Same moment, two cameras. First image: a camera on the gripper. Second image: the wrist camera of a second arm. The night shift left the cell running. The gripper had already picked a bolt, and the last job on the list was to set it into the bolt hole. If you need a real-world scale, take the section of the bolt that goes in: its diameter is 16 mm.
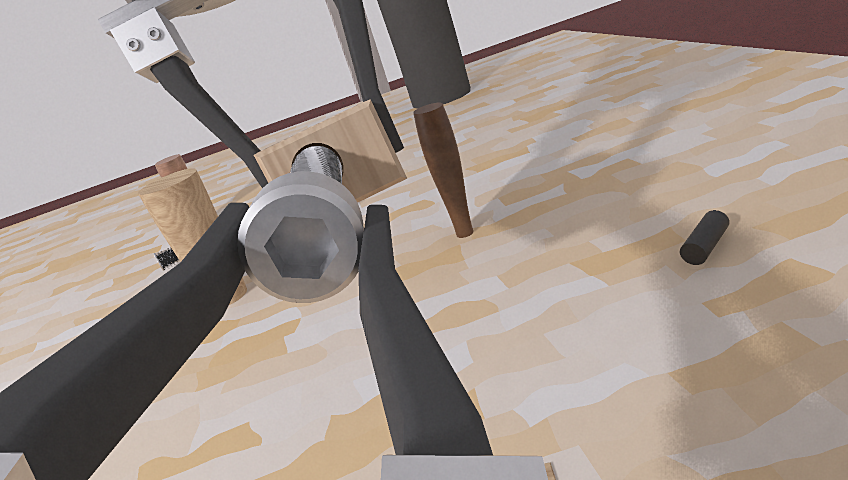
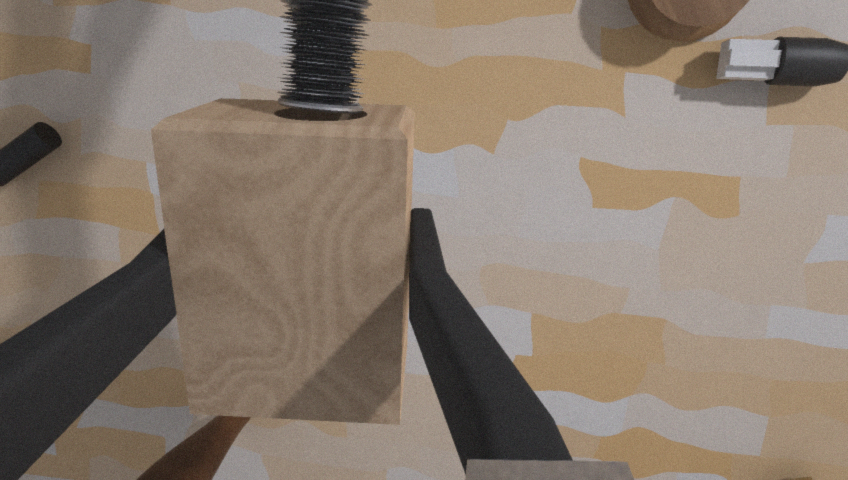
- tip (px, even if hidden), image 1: [317, 168]
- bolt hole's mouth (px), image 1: [317, 168]
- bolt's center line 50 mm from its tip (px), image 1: [309, 209]
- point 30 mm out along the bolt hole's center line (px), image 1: [316, 178]
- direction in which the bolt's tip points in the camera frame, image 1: [-0.13, -0.30, 0.94]
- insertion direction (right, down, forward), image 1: [-0.16, -0.20, 0.97]
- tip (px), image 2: [320, 108]
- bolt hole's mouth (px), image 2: [321, 113]
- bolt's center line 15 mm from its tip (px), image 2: [325, 21]
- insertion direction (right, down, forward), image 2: [-0.03, 0.93, 0.36]
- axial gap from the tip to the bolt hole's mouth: 1 mm
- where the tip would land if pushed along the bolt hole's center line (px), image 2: [320, 113]
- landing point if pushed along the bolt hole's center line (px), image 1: [318, 168]
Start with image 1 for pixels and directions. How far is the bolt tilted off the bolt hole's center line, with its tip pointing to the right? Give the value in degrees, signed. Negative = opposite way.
2
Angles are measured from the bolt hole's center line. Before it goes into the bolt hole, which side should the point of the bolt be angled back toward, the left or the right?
It should be angled back toward the left.
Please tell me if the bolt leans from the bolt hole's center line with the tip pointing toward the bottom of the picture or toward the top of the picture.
up
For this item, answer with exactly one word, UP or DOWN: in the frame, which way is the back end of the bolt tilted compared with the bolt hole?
DOWN
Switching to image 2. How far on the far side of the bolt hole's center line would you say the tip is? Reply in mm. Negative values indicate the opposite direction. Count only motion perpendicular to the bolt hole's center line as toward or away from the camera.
0
